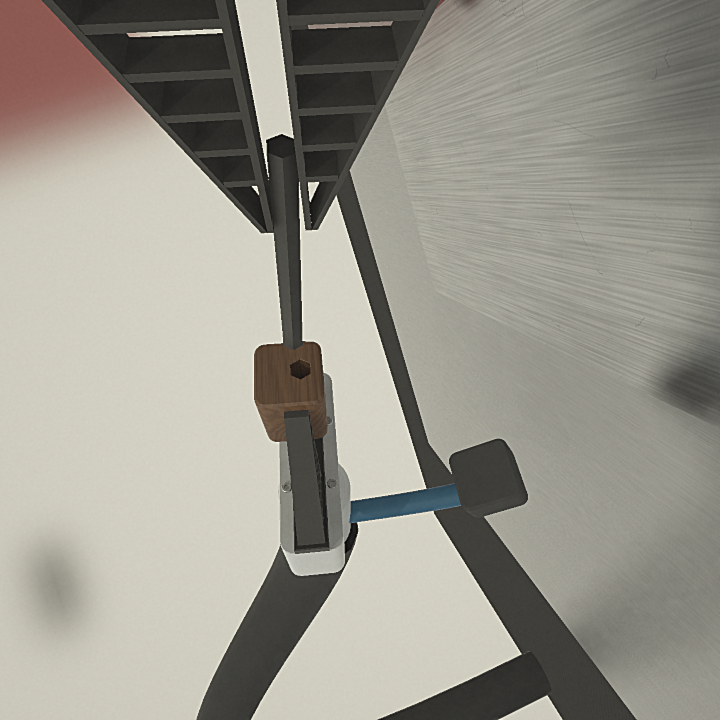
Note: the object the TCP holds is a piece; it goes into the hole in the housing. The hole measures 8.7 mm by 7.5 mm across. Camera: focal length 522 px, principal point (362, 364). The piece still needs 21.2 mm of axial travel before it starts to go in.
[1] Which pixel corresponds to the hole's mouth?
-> (300, 369)
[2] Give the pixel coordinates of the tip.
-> (293, 340)
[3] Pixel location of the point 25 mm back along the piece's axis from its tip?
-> (290, 297)
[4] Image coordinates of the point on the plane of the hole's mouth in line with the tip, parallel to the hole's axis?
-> (298, 369)
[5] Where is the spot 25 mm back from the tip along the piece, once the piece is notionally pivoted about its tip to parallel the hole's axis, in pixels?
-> (285, 298)
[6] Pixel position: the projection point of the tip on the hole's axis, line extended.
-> (295, 340)
